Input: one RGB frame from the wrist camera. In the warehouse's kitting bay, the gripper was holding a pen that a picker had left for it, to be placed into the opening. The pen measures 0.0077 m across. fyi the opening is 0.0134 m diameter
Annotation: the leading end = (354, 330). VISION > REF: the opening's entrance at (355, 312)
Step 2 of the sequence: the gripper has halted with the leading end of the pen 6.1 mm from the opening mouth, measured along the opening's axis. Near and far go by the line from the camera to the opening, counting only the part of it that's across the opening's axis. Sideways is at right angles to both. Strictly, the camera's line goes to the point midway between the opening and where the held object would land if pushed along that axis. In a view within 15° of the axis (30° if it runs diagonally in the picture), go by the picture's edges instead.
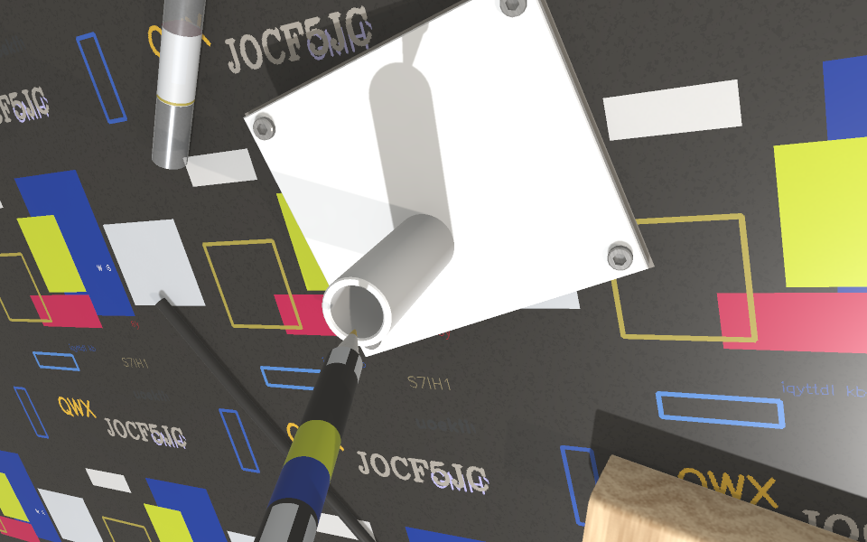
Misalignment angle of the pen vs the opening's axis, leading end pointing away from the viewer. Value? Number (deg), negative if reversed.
14
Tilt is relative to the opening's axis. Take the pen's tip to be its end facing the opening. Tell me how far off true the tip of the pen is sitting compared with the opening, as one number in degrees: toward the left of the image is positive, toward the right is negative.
10°
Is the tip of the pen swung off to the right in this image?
No.
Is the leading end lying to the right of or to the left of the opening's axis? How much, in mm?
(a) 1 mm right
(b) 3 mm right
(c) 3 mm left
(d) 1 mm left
b
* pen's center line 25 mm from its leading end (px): (337, 381)
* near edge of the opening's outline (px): (372, 295)
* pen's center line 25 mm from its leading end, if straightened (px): (302, 385)
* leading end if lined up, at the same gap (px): (344, 324)
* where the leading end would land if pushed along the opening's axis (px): (365, 319)
